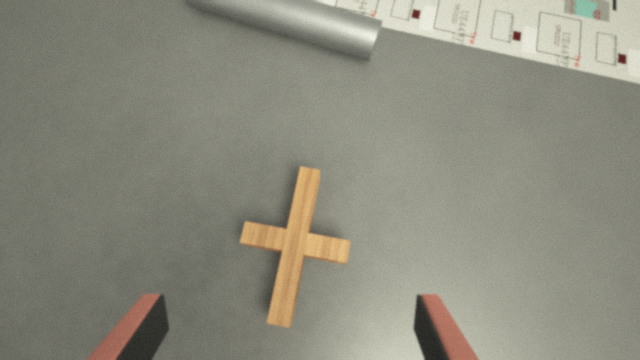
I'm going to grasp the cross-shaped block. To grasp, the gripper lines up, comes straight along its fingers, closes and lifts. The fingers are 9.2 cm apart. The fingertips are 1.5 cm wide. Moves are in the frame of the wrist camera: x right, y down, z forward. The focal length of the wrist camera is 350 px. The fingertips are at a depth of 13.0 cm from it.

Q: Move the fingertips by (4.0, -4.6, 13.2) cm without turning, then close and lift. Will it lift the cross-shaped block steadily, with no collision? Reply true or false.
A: false

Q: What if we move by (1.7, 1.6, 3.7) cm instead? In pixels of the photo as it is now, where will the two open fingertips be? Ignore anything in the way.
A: (235, 315) and (428, 315)

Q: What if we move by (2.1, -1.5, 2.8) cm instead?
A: (240, 256) and (444, 256)
